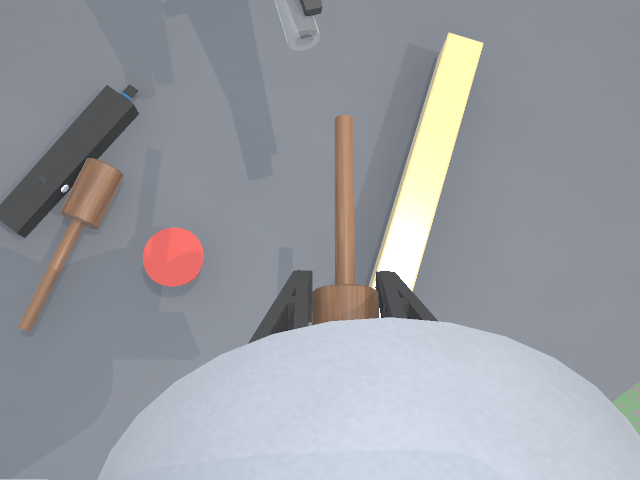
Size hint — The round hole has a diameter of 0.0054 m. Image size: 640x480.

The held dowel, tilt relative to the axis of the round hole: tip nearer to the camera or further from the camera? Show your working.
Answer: If it were straight, the held dowel would be seen about 64° from end-on
It's seen about 61° from end-on
Its rear end leans 64 - 61 = 3° nearer to the camera, so its tip points further from the camera
Answer: Further
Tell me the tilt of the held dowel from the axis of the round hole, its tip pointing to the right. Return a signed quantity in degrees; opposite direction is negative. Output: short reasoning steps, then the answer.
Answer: Tip at [344, 119]
50 mm back along its center line: [345, 304]
If it were straight, that would be at [402, 297]
The difference has a component of 55.9 px to the left
At about 4.14 px/mm, that's 55.9 / 4.14 = 13.5 mm
Its rear end leans asin(13.5 / 50) = 16° that way, so its tip points to the right
Answer: +16
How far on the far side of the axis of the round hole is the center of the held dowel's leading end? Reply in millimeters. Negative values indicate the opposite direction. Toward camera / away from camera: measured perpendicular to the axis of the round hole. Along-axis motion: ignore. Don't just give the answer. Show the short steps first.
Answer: Tip at [344, 119], round hole at [304, 40]
Gap along the axis ≈ 28.7 mm
Pushed straight in, it lands at [314, 30]
Its miss has a component of 6.2 px nearer to the camera
Scale that way ≈ 2.08 px/mm
Offset = 6.2 / 2.08 = 3.0 mm
Answer: -3.0
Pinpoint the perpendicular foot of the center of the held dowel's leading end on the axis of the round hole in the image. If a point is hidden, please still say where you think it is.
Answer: [332, 128]
